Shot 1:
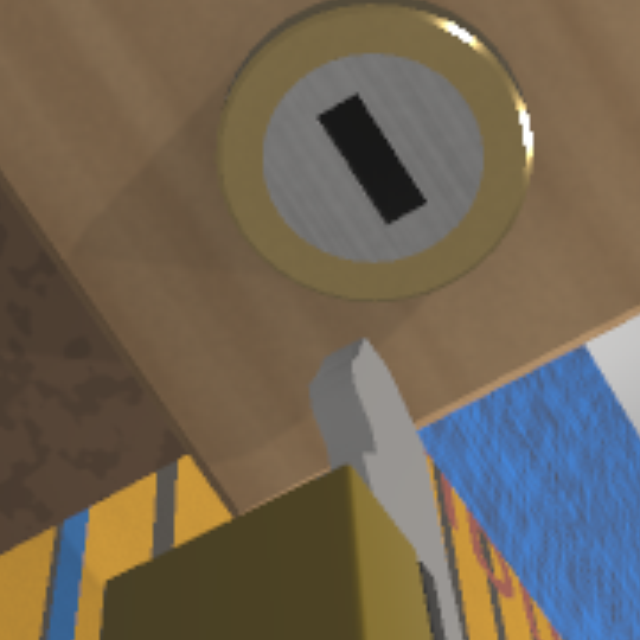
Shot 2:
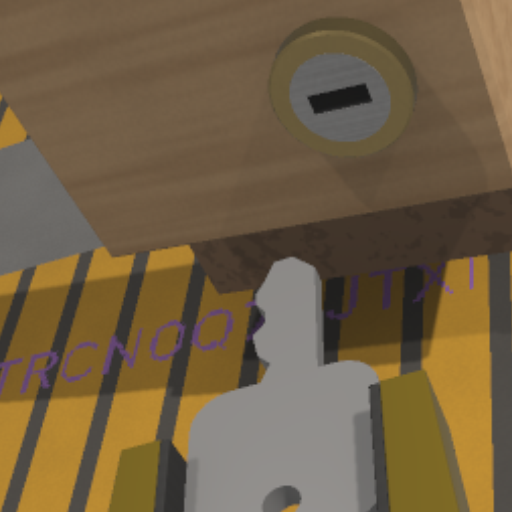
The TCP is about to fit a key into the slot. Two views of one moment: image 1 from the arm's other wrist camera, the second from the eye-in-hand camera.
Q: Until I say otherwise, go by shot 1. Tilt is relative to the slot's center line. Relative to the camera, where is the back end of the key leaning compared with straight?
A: Away from the camera
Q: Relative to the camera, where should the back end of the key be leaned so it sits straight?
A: Toward the camera
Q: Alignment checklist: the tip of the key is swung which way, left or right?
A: left
